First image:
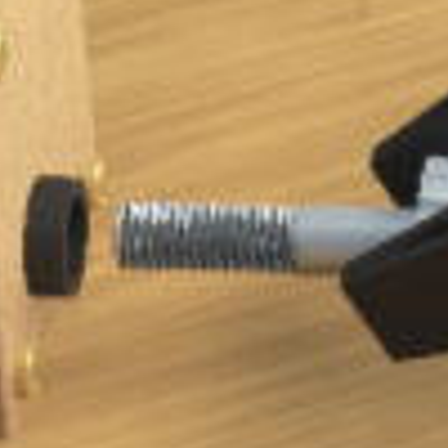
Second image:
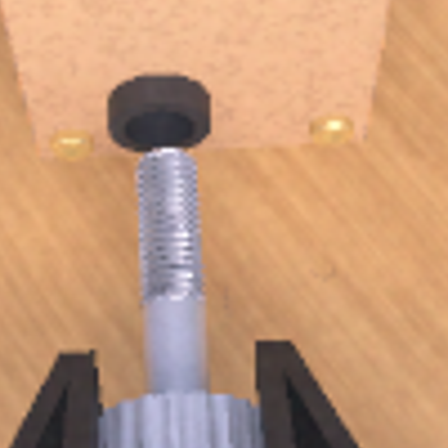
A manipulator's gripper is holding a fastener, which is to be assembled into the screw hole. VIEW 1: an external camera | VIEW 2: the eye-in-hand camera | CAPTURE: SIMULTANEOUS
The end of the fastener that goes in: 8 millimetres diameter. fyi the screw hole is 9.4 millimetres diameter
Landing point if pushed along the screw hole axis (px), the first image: (77, 233)
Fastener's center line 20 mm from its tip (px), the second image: (173, 305)
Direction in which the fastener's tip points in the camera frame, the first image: [-1.00, -0.02, 0.06]
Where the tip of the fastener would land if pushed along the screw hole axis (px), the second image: (164, 128)
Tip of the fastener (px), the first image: (121, 234)
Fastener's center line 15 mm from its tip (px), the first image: (253, 238)
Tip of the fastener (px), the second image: (166, 162)
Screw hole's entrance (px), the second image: (159, 129)

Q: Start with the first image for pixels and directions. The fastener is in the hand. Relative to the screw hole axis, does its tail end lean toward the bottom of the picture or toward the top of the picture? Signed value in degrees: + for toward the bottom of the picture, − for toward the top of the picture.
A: 0

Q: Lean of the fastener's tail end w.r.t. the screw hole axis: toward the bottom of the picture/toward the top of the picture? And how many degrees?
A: 0 deg
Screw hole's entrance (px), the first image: (75, 237)
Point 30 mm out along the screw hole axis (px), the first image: (341, 245)
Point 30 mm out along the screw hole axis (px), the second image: (169, 343)
